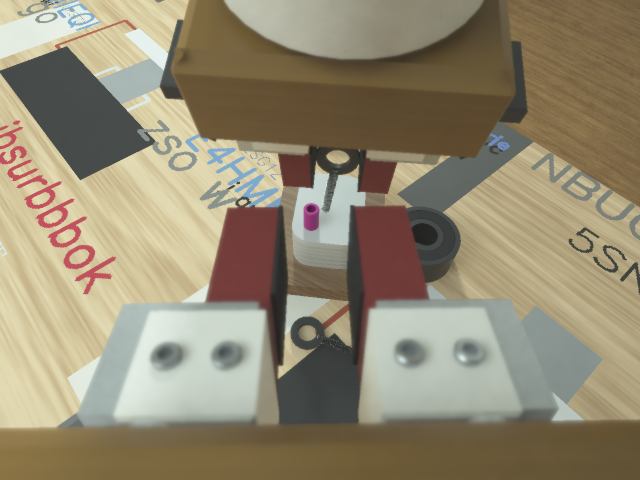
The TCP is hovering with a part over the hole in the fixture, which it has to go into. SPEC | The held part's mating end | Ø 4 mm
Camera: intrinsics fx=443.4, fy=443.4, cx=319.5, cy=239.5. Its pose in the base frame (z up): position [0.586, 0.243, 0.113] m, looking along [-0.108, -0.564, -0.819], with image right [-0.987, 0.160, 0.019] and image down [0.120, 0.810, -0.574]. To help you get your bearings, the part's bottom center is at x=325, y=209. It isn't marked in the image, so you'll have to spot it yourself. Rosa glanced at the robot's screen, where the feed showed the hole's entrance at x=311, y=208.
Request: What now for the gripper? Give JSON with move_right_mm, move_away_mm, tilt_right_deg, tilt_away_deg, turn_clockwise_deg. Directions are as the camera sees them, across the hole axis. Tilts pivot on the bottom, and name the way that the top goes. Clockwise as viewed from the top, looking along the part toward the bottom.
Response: {"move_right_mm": -6.3, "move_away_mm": 8.4, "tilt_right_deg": -7, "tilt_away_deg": 0, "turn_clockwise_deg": 0}

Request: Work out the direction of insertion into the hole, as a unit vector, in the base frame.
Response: [0.00, 0.00, -1.00]

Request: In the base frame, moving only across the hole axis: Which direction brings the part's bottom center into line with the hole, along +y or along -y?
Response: -y

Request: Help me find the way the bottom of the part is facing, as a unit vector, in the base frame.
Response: [0.12, -0.02, -0.99]
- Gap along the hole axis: 10.2 mm
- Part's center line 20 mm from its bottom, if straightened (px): x=326, y=177
